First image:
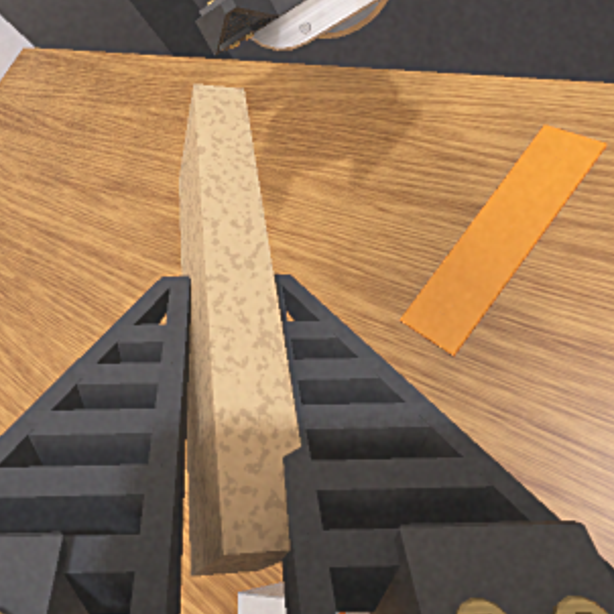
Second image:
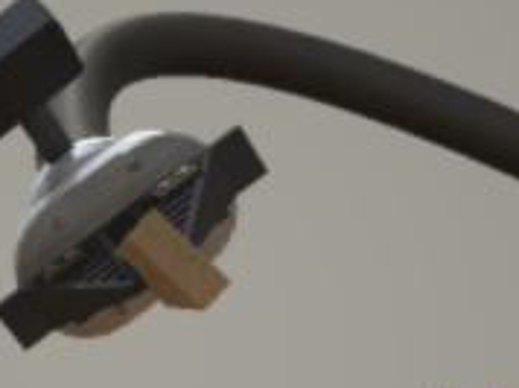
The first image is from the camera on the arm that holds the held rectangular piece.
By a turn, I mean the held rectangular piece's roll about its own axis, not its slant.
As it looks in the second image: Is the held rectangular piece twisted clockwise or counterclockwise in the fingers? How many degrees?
Counterclockwise, 10.7°
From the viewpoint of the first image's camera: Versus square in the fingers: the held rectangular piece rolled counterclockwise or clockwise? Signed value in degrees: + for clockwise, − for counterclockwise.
+10.7
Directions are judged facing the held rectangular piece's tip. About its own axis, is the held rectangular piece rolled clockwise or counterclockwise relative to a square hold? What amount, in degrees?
Counterclockwise, 10.7°
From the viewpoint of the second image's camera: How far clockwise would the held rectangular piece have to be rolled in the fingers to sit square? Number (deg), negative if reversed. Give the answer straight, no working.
+10.7
